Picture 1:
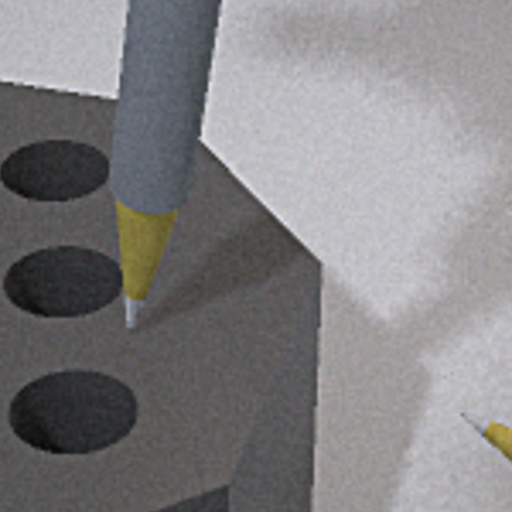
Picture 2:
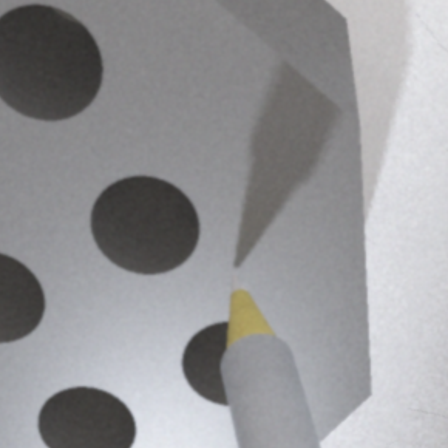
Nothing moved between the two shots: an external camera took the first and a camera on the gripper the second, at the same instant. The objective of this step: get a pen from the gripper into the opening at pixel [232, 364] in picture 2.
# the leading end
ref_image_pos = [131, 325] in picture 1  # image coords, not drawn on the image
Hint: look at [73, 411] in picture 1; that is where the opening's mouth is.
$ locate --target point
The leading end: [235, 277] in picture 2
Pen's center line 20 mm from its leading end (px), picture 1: [148, 199]
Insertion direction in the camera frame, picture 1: [0.00, 0.71, 0.70]
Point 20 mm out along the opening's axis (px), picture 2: [227, 441]
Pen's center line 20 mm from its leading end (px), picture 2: [255, 355]
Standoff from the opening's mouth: 2 mm
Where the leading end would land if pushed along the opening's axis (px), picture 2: [235, 272]
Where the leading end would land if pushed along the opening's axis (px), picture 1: [131, 335]

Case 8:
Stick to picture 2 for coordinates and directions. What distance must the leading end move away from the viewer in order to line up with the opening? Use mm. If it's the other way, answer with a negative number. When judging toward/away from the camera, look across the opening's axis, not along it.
16

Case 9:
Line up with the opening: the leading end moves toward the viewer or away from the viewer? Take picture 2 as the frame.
Away

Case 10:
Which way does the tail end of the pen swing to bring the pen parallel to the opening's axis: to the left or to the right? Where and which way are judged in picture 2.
Left

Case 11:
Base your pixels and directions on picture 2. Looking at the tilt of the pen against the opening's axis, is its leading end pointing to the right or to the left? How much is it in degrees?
10° left

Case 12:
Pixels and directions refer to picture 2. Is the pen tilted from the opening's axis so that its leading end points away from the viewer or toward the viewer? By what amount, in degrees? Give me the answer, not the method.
2° toward

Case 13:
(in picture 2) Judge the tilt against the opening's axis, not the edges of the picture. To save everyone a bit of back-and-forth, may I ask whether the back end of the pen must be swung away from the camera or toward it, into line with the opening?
Toward

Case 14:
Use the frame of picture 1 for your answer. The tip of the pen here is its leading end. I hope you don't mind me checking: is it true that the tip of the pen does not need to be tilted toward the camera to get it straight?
No

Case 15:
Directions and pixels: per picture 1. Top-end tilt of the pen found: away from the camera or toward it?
The top end is tilted 7° toward the camera.

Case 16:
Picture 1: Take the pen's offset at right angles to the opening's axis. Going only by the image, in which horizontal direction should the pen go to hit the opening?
Leftward
